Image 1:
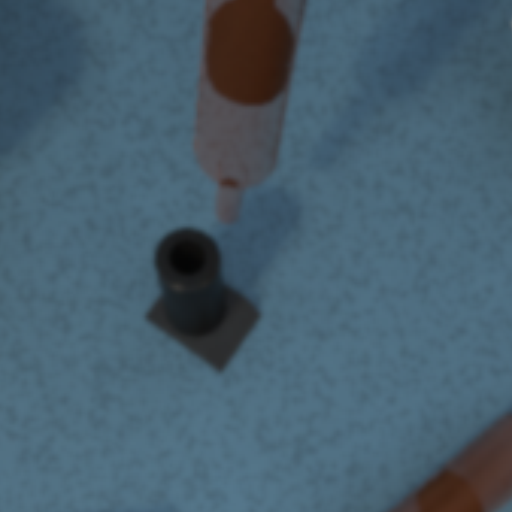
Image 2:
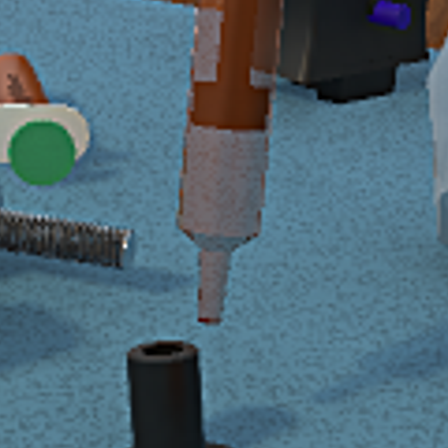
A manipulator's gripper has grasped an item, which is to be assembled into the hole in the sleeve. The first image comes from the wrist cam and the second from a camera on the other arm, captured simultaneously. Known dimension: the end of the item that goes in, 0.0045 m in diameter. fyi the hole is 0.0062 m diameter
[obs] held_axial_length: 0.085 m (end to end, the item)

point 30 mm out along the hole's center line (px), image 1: x=166, y=133
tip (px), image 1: x=227, y=214
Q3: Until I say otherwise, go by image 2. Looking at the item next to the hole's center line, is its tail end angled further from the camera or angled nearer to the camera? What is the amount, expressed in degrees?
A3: 3.9° further
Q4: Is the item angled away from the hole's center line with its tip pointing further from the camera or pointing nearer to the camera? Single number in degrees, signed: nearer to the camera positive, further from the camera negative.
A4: 3.9
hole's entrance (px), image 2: x=162, y=349
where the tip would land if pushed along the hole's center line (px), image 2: x=210, y=337
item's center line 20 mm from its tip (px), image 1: x=239, y=120
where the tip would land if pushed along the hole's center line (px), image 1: x=228, y=223
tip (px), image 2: x=209, y=321
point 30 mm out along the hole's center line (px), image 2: x=149, y=147
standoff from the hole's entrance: 0.25 cm
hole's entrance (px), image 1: x=187, y=257
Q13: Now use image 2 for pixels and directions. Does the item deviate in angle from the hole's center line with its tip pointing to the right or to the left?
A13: left
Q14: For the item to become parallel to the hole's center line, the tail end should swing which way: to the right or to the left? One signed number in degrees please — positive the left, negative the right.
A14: 8.8
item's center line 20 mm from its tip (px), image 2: x=222, y=188
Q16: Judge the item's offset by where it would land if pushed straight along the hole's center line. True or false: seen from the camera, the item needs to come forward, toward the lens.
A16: True
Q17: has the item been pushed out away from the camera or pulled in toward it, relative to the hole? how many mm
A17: pushed out away from the camera, 5.2 mm
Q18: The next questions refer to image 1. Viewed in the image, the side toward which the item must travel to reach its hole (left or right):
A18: Left
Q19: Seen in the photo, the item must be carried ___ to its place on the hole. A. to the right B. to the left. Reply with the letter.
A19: B
